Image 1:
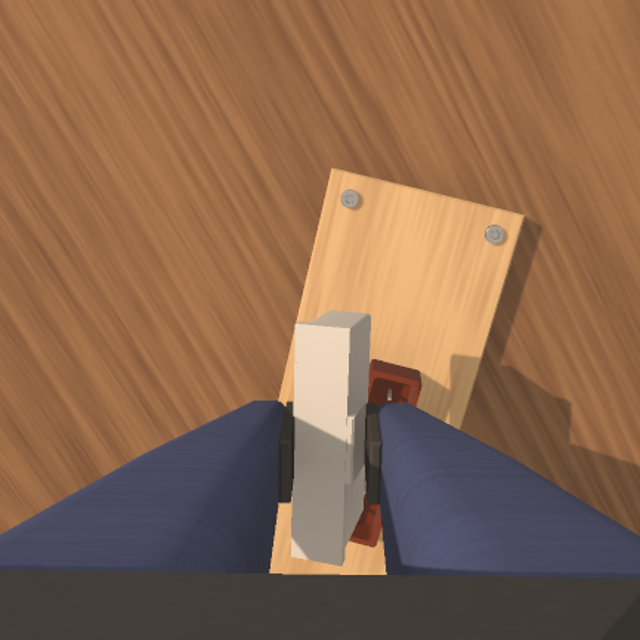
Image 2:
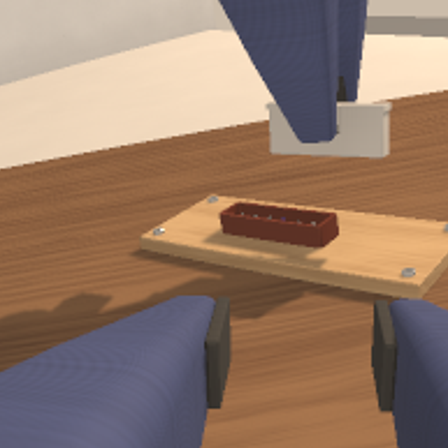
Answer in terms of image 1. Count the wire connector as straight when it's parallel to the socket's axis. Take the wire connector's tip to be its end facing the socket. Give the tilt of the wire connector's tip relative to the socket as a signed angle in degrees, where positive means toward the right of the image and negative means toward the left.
+11°

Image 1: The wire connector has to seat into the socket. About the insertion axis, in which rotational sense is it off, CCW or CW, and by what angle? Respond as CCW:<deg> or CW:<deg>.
CCW:12

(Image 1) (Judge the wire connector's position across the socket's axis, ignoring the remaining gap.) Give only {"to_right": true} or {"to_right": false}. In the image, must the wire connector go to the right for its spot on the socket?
{"to_right": true}

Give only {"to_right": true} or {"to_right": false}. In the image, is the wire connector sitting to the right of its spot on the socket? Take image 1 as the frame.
{"to_right": false}

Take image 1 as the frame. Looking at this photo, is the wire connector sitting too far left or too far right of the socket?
It's sitting too far left.

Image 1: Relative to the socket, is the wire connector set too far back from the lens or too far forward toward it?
Too far forward toward the lens, 19.5 mm.

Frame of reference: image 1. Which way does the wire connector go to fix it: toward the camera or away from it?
Away from the camera, 19.5 mm.

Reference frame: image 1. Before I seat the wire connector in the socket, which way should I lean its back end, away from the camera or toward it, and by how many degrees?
Away from the camera, by 2 degrees.

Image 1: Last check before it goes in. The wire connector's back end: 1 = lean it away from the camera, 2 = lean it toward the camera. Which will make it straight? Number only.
1

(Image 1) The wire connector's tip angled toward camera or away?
away
